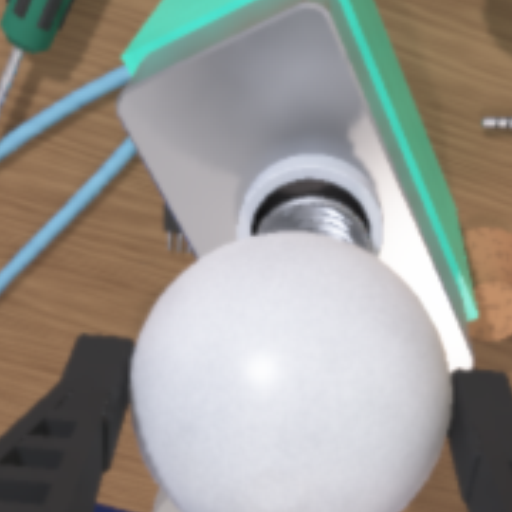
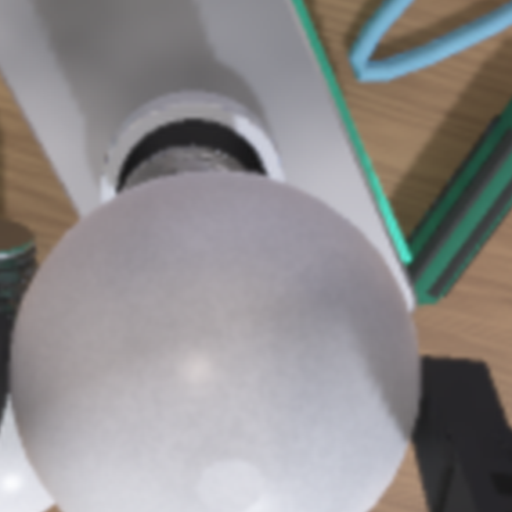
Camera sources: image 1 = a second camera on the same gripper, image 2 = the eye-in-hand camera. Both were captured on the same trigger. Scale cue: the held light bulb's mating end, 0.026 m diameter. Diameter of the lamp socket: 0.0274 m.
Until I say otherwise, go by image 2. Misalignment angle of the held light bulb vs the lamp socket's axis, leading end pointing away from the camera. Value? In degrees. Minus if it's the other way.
-1
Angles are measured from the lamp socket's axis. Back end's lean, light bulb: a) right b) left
a
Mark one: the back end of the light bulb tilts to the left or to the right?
right
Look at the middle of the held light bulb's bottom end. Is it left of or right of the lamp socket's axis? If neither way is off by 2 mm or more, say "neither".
neither
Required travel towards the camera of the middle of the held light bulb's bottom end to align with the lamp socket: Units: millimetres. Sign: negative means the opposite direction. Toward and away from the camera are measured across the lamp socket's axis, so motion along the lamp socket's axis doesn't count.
0.6
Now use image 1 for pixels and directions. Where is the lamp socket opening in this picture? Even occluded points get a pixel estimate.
[310, 236]
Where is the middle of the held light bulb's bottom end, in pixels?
[312, 250]
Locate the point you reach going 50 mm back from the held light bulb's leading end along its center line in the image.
[293, 368]
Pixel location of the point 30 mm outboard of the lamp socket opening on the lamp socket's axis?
[304, 299]
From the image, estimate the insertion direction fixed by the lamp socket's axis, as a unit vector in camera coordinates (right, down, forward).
[0.08, -0.55, 0.83]
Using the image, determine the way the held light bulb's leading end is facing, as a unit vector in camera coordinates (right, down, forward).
[0.12, -0.54, 0.83]
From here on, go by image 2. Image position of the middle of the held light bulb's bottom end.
[189, 214]
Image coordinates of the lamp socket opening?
[192, 193]
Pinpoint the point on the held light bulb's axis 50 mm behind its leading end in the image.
[209, 347]
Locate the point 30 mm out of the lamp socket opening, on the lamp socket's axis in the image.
[197, 258]
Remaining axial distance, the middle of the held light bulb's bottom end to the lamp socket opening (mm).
8.6 mm
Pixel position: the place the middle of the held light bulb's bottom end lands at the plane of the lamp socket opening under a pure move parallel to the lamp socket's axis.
[188, 197]
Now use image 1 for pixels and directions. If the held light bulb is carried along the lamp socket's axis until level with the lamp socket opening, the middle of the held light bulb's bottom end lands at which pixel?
[314, 233]
